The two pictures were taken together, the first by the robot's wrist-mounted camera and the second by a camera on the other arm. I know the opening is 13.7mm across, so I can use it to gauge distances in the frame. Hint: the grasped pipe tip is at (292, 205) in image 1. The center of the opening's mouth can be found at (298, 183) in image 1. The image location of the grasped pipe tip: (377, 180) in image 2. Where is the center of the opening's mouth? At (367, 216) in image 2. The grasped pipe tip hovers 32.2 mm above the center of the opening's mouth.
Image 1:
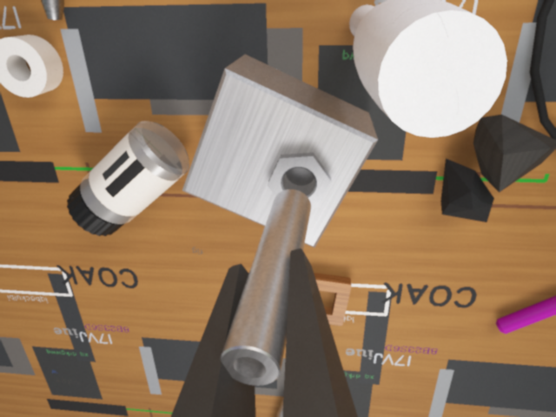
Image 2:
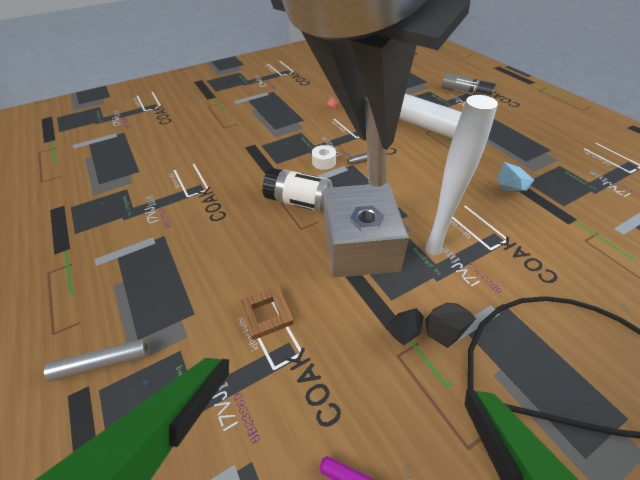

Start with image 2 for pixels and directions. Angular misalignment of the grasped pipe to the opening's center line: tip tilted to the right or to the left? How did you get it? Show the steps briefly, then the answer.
Tip at (377, 180)
30 mm back along its center line: (376, 144)
If it were straight, that would be at (382, 144)
The difference has a component of 5.3 px to the left
At about 1.53 px/mm, that's 5.3 / 1.53 = 3.5 mm
Its rear end leans asin(3.5 / 30) = 7° that way, so its tip points to the right
Answer: right
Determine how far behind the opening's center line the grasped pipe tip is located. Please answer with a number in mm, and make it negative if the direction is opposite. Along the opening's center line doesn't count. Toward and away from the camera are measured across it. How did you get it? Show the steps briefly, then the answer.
Image 2: tip at (377, 180), opening at (367, 216)
Image 1: tip at (292, 205), opening at (298, 183)
Let g be the gap along the axis, d the offset away from image 2's camera, and s the offset to the right in image 2
s ≈ 4.6 mm
In image 2 it looks 26.1 mm out along the axis: 0.72 g + 0.69 d - 0.01 s = 26.1
In image 1 it looks 7.8 mm out along the axis: 0.41 g - 0.48 d - 0.77 s = 7.8
Solving: g = 32.4 mm, d = 4.1 mm
Answer: +4.1
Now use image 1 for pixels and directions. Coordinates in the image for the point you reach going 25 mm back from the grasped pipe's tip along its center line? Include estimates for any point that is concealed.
(279, 253)
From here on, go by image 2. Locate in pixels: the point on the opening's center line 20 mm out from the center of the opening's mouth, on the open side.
(369, 196)
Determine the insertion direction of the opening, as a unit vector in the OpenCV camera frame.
[0.02, 0.67, 0.74]
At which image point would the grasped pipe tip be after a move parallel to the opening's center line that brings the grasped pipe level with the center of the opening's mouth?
(373, 213)
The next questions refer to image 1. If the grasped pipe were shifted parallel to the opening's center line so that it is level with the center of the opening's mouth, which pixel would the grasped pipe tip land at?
(298, 169)
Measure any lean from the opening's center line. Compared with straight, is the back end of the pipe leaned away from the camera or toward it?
Away from the camera
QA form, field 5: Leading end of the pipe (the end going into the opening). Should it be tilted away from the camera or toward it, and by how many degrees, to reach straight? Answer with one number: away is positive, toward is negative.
6°
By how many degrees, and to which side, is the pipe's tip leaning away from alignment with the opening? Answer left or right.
3 degrees, right
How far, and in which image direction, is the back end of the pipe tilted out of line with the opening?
3° to the left
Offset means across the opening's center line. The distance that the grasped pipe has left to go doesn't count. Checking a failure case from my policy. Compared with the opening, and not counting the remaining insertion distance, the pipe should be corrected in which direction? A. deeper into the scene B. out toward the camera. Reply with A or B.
A
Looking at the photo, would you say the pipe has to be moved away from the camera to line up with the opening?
Yes
